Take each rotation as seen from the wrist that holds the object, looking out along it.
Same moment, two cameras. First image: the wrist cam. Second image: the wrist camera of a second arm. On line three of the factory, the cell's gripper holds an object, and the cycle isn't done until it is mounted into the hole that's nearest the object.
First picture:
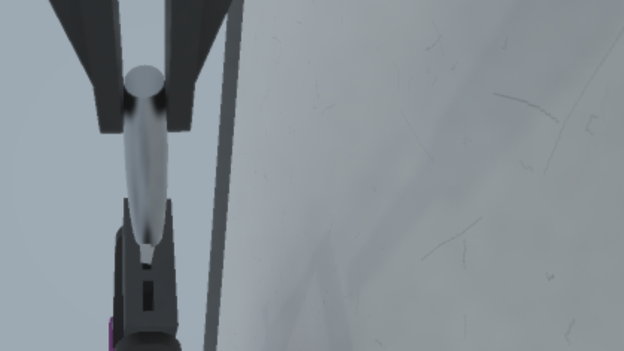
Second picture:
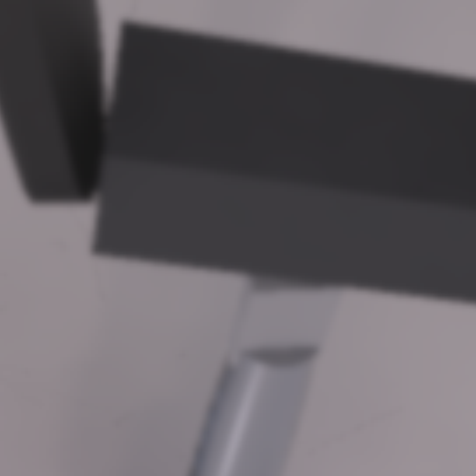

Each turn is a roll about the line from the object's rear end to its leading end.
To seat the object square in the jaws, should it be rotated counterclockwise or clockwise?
counterclockwise
